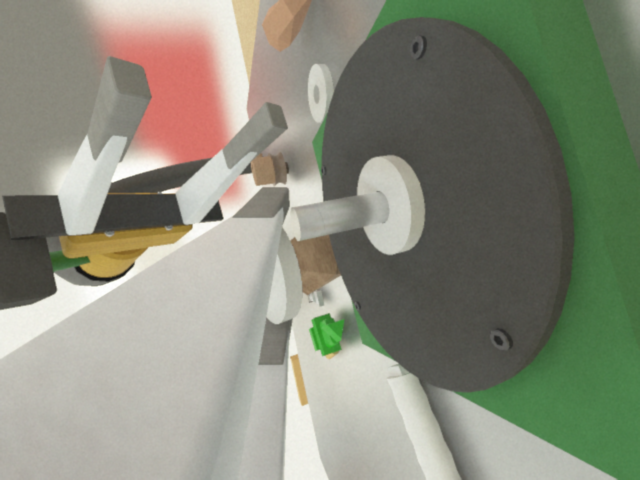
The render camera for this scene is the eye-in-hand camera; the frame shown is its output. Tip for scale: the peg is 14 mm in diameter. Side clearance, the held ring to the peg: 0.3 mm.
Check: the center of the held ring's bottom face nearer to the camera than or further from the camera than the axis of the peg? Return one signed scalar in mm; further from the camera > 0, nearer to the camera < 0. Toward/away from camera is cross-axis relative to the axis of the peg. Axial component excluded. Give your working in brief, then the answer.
Leading end at (276, 267), peg at (295, 224)
Gap along the axis ≈ 10.1 mm
Pushed straight on, it lands at (299, 261)
Its miss has a component of 3.4 px further from the camera
Scale that way ≈ 0.52 px/mm
Offset = 3.4 / 0.52 = 6.5 mm
Answer: 6.5

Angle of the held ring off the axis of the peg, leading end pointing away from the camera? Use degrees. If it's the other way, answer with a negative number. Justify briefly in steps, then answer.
If it were straight, the held ring would be seen about 83° from end-on
It's seen about 69° from end-on
Its back end leans 83 - 69 = 14° nearer to the camera, so its leading end points further from the camera
Answer: 14

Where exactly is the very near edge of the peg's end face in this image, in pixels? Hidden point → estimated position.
(298, 222)

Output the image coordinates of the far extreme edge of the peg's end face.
(291, 226)

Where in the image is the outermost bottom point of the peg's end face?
(298, 241)

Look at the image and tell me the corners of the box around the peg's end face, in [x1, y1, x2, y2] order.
[290, 207, 300, 241]

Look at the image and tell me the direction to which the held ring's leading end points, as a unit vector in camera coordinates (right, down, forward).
[0.83, -0.20, 0.51]

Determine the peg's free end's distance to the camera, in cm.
11.3 cm

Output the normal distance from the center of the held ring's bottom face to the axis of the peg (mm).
17.0
